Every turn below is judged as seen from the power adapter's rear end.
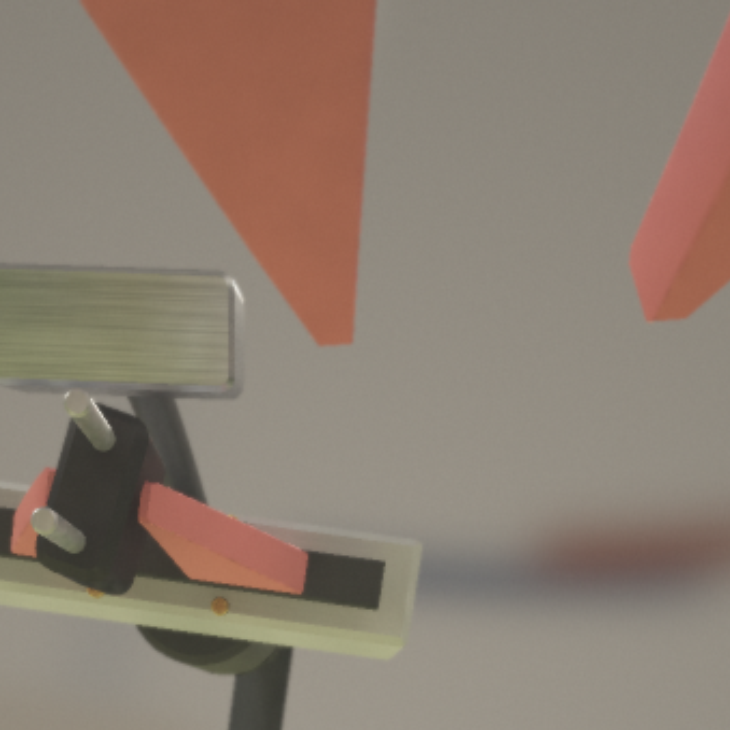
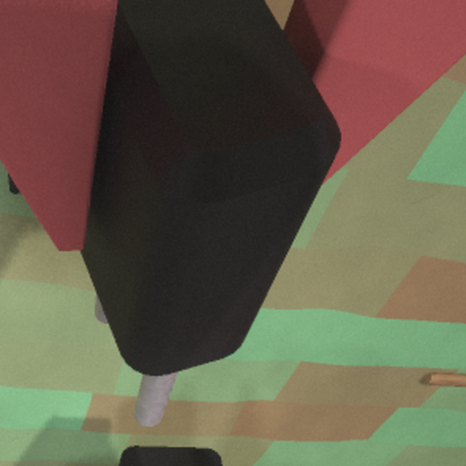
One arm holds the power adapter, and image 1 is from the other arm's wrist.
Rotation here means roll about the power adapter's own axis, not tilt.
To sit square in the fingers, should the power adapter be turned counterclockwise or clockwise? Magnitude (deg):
10° clockwise

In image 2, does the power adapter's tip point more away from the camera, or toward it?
away
